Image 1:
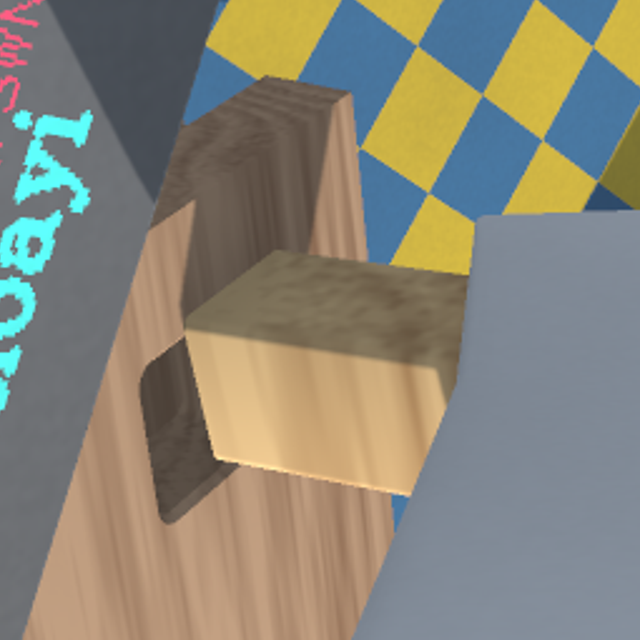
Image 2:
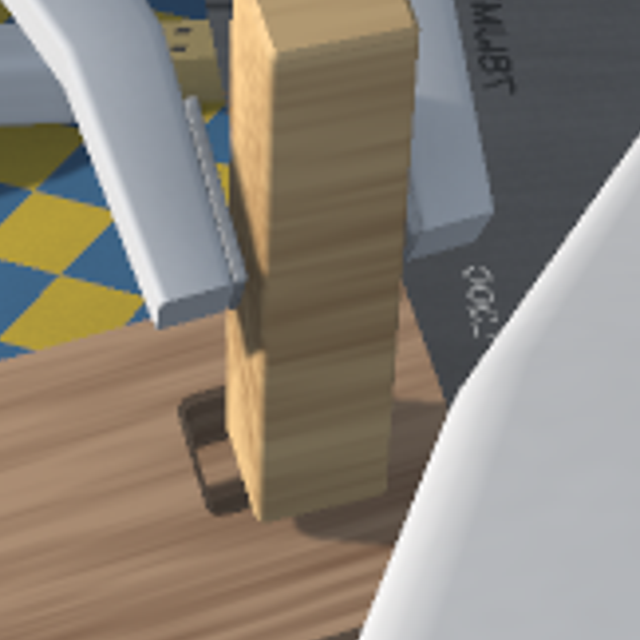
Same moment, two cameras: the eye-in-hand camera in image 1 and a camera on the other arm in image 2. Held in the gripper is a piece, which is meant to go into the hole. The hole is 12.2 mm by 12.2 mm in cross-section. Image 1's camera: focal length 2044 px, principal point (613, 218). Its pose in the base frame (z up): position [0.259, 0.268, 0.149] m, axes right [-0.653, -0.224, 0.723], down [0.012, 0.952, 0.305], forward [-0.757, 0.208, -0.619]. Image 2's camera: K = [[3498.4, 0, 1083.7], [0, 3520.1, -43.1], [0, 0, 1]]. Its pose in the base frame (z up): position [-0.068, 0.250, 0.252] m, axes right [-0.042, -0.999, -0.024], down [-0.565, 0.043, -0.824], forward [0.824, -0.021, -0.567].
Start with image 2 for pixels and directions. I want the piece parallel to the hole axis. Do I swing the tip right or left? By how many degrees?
right, 5.8°

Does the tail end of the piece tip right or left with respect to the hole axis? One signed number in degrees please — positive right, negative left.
5.8

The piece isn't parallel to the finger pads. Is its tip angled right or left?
left

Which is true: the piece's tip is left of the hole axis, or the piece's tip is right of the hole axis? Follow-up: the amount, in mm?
right, 3.1 mm

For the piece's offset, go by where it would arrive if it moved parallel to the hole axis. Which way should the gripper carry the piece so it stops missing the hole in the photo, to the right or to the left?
It should carry it to the left.

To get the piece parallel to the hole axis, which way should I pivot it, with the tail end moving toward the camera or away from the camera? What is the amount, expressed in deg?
toward, 1.1°

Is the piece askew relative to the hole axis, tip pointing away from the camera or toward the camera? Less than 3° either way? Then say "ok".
ok

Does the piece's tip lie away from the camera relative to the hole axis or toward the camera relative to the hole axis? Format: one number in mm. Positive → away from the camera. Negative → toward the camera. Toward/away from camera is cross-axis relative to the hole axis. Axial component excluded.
-3.2

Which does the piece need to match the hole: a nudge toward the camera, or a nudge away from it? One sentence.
It needs a nudge away from the camera.
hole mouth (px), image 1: (208, 406)
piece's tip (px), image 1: (243, 352)
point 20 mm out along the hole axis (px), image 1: (450, 473)
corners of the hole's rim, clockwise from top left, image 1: (142, 375), (249, 292), (268, 433), (166, 522)
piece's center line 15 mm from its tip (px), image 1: (418, 380)
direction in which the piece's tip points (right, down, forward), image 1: [-0.88, -0.10, 0.46]
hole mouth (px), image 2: (266, 438)
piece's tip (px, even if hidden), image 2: (306, 458)
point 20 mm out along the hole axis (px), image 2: (246, 310)
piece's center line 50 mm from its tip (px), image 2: (321, 95)
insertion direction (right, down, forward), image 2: [-0.09, 0.64, 0.76]
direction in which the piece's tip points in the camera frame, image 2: [-0.18, 0.67, 0.72]
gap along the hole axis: 0.7 mm
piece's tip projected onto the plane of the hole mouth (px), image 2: (306, 462)
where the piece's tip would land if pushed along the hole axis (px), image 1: (235, 350)
